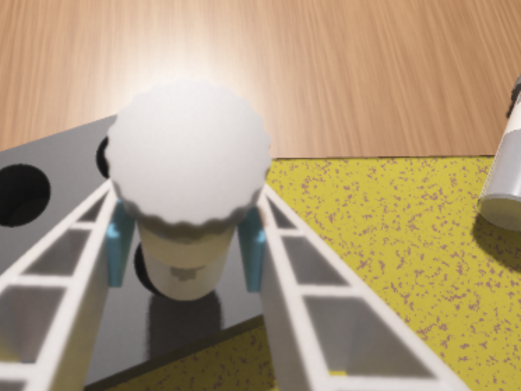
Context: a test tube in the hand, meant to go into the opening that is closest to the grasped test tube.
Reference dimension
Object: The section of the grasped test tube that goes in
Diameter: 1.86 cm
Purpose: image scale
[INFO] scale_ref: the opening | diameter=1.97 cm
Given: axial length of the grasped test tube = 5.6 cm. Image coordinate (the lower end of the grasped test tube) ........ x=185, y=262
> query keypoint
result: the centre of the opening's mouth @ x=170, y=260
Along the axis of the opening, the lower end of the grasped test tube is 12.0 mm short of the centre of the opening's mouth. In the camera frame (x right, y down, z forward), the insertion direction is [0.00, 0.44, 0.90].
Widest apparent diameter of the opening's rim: 74 px
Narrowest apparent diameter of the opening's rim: 72 px
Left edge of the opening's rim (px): x=133, y=260
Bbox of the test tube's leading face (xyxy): [150, 229, 219, 297]
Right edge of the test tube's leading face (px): x=219, y=261
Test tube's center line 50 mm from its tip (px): x=188, y=166
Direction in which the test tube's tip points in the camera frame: [0.00, 0.44, 0.90]
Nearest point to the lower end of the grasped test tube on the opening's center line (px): x=169, y=245
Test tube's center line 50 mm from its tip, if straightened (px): x=188, y=166
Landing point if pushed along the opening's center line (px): x=184, y=275
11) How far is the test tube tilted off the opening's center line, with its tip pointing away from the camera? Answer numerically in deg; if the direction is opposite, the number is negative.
0
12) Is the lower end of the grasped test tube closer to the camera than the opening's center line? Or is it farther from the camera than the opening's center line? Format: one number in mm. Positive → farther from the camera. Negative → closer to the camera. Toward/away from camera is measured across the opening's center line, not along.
-4.2
